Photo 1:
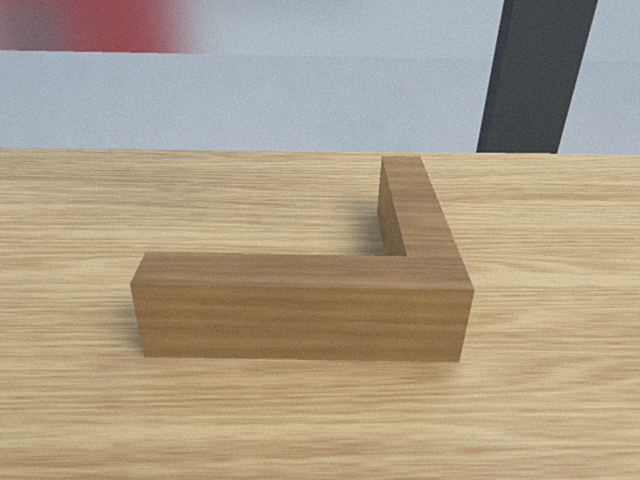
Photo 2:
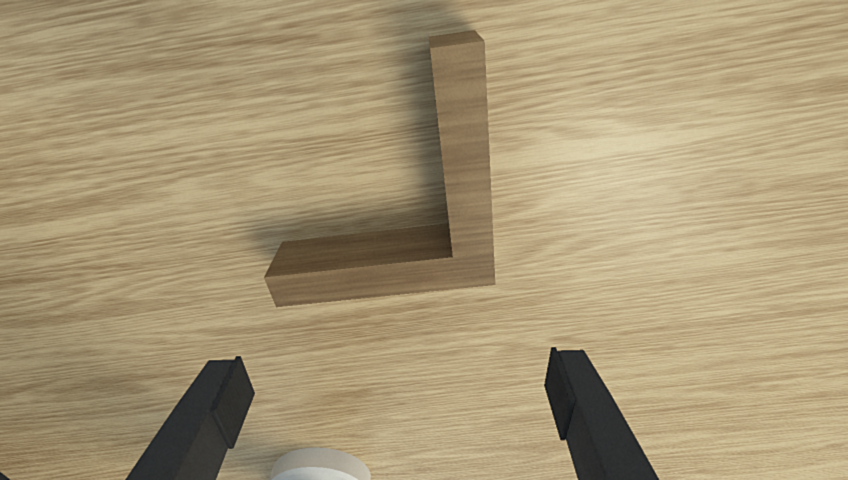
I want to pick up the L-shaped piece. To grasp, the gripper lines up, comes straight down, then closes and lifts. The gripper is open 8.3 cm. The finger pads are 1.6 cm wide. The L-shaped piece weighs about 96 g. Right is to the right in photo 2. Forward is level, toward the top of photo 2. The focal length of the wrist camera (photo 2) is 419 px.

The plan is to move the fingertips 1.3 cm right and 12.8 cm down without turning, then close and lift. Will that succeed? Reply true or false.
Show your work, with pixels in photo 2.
Open fingertips: (355, 181) and (510, 176)
Their height above the table: 0.4 cm
Way in: clear.
The fingers overlap it by 3.1 cm from their tips.
Width at the pads: 2.2 cm
Once gripped, the pads press on it head-on.
Weight: about 96 g
Center of mass: (415, 216), 3.1 cm horizontally from the middle of where it's gripped
The pads can hold that.
Answer: true

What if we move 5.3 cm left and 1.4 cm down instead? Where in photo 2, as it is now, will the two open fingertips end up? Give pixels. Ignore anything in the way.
(91, 339) and (362, 331)

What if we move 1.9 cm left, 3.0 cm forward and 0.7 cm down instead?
(157, 273) and (484, 263)

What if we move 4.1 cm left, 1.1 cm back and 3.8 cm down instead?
(179, 312) and (404, 305)
